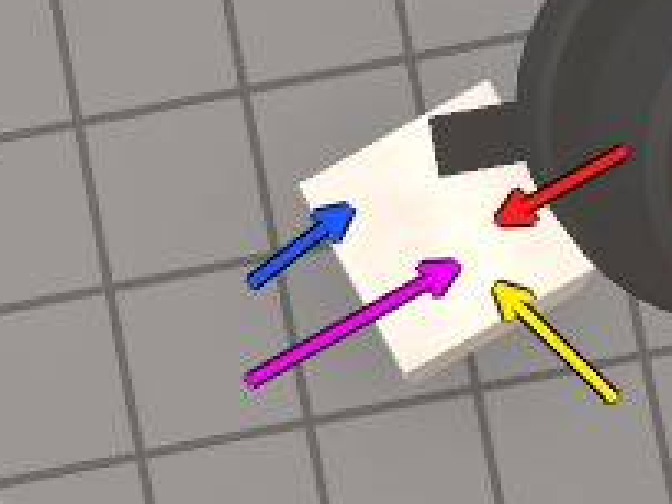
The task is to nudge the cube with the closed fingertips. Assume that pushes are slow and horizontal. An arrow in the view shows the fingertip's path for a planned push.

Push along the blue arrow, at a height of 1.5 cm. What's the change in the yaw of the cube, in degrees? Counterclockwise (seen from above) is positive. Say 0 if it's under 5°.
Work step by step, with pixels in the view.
The push goes from (253, 281) to (346, 210).
In the view, it goes mostly right.
The center of mass is at (446, 241). Projected to the push's height, it's at (447, 248).
The push's line passes above the center of mass.
Pushing right, above the center of mass, turns it clockwise.
Answer: -17
